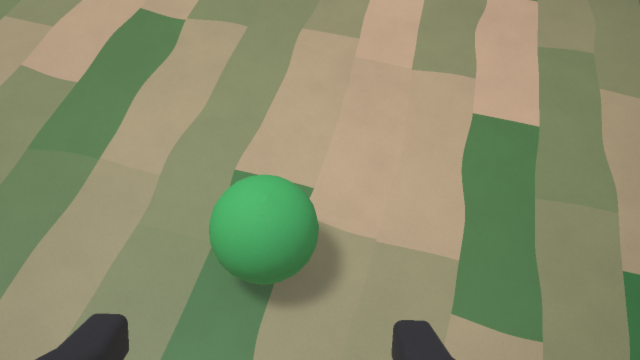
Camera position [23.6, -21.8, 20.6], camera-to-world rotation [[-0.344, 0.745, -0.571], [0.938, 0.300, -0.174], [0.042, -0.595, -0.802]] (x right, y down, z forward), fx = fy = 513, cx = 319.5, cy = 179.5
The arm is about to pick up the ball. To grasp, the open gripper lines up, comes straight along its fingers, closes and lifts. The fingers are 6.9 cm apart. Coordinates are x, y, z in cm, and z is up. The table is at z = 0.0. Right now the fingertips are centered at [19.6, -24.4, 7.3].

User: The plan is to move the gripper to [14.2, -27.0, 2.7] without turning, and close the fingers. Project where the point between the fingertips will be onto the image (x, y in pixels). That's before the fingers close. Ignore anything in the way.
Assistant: [262, 232]

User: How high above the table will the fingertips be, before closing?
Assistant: 2.7 cm

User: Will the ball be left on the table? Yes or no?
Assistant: No

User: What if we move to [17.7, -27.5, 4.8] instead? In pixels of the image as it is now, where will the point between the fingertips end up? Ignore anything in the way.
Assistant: [202, 278]

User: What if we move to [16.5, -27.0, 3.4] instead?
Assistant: [233, 273]

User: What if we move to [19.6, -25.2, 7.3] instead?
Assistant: [233, 329]

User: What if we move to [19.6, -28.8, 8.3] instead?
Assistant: [102, 263]

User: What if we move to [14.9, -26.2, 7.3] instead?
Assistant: [269, 183]

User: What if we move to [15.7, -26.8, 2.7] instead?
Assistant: [251, 264]

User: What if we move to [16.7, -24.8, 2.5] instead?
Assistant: [289, 308]
